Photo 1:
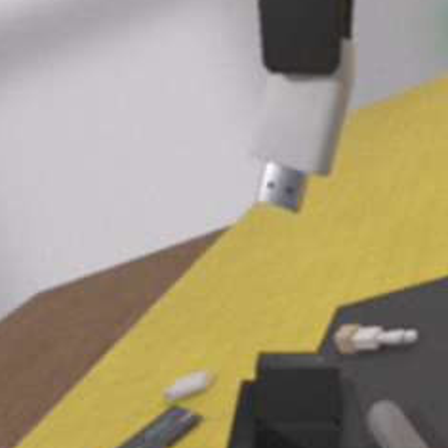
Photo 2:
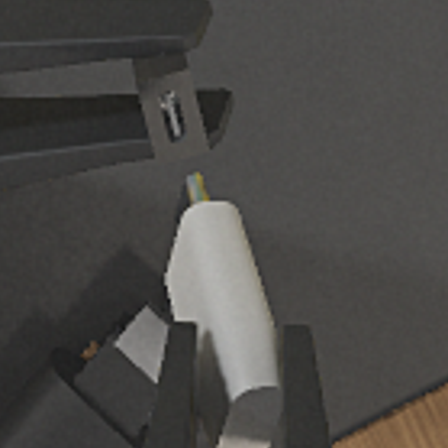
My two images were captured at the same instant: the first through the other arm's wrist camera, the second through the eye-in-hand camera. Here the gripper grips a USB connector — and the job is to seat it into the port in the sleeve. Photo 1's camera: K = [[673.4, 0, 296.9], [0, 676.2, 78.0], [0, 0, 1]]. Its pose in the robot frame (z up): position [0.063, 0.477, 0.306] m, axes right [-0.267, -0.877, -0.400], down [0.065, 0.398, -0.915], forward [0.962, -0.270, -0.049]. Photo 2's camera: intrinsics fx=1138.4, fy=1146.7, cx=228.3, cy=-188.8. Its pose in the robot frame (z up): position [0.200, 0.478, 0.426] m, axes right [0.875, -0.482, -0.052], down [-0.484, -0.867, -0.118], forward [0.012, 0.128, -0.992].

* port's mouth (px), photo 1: [297, 358]
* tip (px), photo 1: [277, 207]
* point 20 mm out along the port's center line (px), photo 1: [297, 236]
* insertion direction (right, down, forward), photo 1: [0.00, 1.00, -0.07]
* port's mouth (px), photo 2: [173, 117]
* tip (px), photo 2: [188, 197]
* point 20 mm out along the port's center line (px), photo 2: [189, 197]
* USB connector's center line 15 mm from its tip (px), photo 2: [216, 300]
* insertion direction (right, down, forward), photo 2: [-0.15, -0.25, 0.96]
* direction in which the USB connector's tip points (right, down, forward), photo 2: [-0.24, -0.48, 0.85]
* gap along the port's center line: 25 mm
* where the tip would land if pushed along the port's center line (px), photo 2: [167, 97]
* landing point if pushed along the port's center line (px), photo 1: [277, 358]

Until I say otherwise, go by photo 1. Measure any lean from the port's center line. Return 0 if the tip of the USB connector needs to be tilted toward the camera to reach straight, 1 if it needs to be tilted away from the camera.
1

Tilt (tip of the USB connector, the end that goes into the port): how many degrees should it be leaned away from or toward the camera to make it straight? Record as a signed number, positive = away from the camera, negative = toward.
2°

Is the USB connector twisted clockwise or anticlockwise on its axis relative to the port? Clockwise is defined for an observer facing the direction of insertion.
clockwise

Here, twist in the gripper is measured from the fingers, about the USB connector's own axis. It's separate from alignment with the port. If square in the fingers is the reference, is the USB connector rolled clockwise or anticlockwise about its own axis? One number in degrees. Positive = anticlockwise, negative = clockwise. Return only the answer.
-12

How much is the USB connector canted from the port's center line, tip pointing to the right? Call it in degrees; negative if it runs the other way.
-15

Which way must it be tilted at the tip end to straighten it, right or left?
right
